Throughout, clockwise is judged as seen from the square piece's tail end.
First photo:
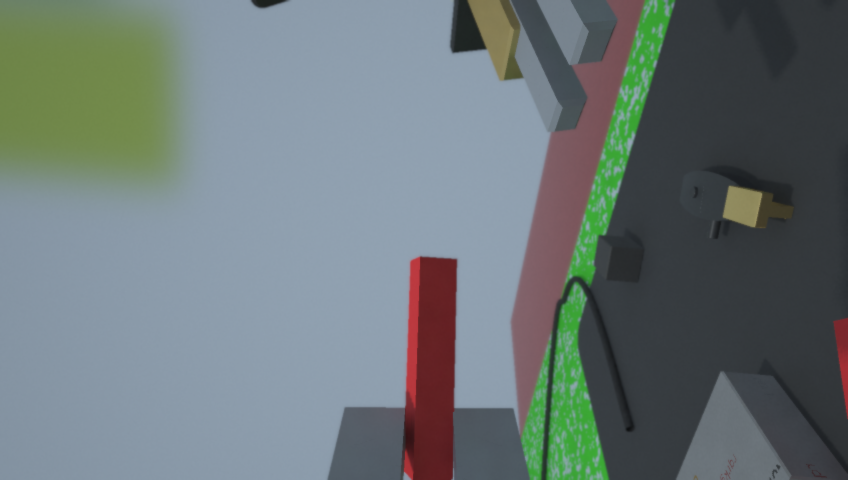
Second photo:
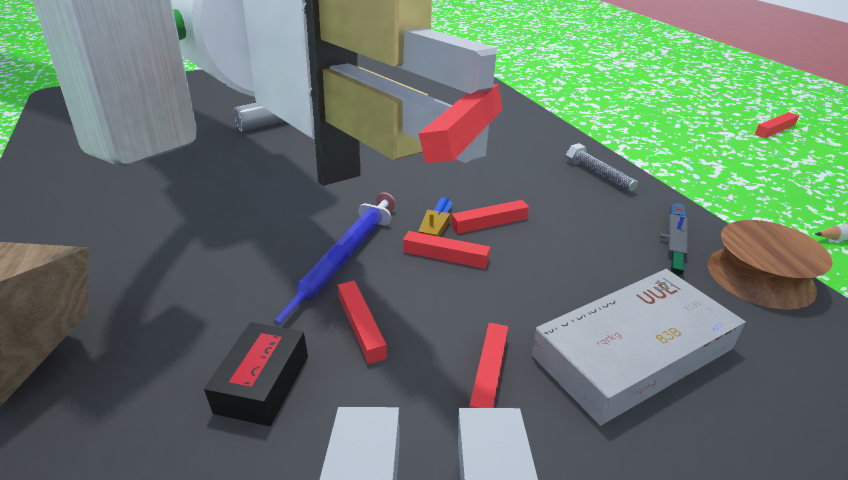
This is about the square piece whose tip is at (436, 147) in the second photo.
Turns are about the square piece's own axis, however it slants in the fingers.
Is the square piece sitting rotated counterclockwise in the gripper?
No

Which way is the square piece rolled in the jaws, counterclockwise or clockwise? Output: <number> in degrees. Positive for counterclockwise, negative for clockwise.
-17
